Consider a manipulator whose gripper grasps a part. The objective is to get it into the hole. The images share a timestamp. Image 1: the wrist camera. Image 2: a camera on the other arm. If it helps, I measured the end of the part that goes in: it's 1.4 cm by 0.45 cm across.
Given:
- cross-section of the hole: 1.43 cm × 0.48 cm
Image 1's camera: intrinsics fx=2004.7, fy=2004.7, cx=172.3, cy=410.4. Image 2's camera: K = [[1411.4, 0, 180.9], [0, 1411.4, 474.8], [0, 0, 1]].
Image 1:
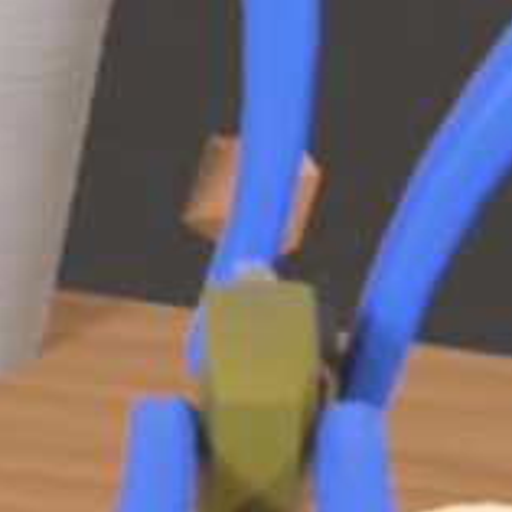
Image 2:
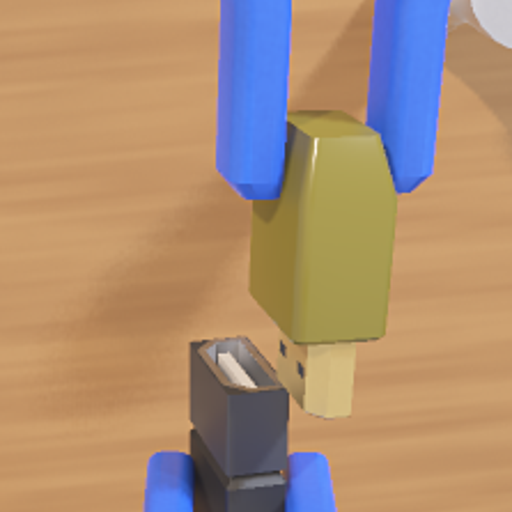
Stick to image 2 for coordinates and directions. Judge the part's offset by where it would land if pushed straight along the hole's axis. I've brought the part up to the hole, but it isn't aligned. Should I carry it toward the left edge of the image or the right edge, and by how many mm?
The left edge, 8 mm
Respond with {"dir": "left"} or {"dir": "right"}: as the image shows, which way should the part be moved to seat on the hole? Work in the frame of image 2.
{"dir": "left"}
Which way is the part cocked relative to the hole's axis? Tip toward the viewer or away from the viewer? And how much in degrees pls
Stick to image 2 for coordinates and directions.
1° toward
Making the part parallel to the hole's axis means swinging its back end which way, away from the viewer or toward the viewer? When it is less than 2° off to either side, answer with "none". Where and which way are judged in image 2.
none
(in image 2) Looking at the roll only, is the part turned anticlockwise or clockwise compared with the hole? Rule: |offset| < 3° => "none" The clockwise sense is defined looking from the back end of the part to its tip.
none
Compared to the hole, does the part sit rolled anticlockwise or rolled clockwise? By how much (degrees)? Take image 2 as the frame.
1° clockwise
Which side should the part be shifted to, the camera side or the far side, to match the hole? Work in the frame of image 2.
The far side, 9 mm.
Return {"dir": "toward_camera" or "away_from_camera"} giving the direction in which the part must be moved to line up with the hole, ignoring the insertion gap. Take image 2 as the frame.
{"dir": "away_from_camera"}
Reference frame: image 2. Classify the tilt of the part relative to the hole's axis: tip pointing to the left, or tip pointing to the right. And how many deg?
1° left
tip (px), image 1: (255, 326)
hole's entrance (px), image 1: (301, 426)
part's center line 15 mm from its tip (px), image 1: (255, 392)
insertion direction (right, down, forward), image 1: [0.01, -0.44, 0.90]
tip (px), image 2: (309, 394)
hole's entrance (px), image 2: (237, 364)
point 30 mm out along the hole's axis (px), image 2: (241, 101)
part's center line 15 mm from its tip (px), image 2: (317, 262)
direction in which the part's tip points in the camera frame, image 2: [-0.02, 0.90, 0.44]
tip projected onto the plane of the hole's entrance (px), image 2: (308, 396)
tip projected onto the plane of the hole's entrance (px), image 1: (255, 325)
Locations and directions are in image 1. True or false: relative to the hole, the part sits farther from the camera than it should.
False
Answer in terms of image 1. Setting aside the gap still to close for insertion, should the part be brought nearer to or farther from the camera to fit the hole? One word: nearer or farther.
farther
